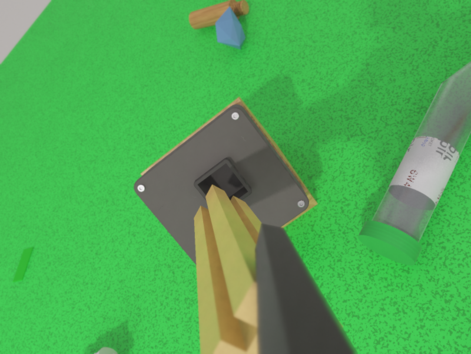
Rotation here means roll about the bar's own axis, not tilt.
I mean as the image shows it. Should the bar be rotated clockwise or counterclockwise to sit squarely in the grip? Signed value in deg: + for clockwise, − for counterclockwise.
-18.5

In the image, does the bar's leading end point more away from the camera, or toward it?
Away
